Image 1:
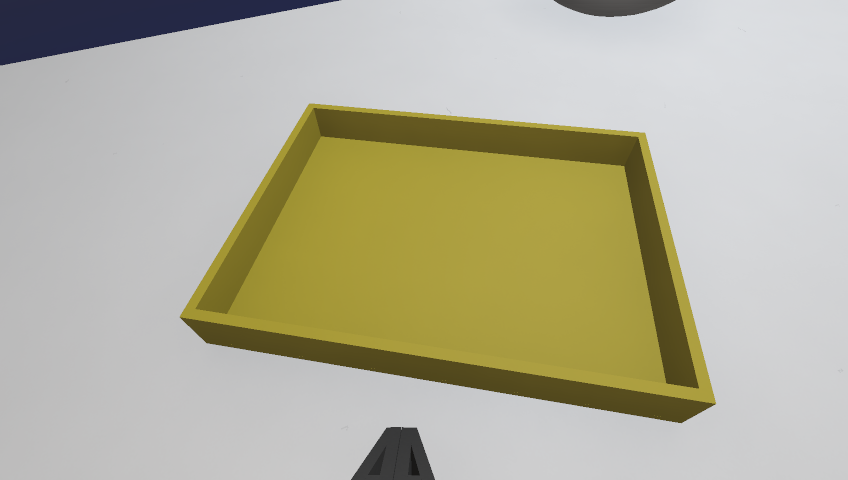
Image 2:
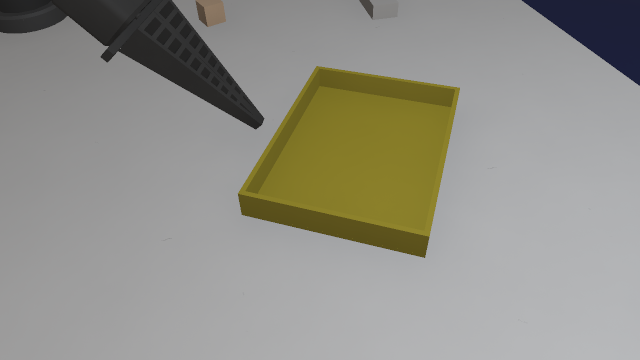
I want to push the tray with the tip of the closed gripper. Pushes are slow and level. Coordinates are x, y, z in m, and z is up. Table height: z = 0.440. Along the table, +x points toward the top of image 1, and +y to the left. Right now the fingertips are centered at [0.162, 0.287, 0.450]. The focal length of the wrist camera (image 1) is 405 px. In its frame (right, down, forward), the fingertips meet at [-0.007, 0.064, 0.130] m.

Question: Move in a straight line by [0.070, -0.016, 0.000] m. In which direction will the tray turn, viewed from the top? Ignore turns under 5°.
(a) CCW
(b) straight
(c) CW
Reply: b

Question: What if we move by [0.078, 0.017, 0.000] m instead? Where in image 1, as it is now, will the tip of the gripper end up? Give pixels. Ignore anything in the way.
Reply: [369, 248]

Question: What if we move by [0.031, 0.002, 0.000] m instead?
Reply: [399, 348]

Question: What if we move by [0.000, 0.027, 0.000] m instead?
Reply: [319, 439]

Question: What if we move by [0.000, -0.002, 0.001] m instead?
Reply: [407, 438]
